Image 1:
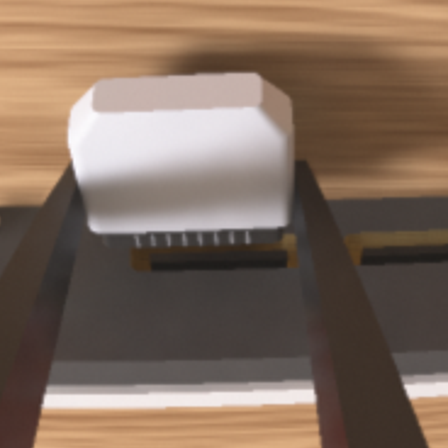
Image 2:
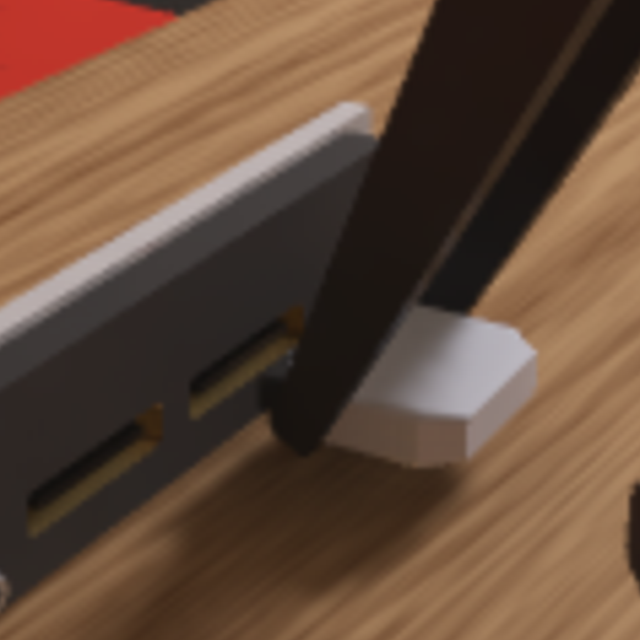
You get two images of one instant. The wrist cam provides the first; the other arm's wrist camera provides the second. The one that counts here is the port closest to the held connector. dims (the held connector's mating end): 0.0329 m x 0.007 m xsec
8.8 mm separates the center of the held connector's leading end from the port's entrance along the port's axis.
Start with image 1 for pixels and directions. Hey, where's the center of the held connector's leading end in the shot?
(193, 231)
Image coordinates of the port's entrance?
(218, 253)
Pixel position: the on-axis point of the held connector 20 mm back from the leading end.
(184, 158)
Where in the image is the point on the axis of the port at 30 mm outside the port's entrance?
(218, 147)
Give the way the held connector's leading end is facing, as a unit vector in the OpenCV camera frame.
[0.06, 0.69, 0.72]
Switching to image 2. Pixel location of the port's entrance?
(248, 359)
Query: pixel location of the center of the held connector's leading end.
(307, 354)
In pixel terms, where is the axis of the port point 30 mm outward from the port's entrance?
(403, 406)
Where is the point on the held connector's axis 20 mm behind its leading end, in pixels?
(415, 382)
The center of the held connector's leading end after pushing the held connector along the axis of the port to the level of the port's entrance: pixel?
(263, 340)
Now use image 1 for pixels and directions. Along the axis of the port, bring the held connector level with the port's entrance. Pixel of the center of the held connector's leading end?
(194, 259)
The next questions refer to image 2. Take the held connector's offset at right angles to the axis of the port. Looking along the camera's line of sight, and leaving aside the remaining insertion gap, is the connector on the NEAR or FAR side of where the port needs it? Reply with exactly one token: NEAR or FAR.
FAR
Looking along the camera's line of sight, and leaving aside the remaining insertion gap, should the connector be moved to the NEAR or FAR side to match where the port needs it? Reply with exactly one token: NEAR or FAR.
NEAR
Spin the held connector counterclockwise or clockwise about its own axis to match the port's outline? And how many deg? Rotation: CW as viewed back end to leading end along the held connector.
1.7 degrees counterclockwise
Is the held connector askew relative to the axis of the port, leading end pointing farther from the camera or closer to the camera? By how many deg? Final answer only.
2.8 degrees closer
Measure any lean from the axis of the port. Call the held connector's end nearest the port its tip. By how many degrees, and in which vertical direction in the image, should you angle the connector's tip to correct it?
1.7° up
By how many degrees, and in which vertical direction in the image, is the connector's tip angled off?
1.7° down
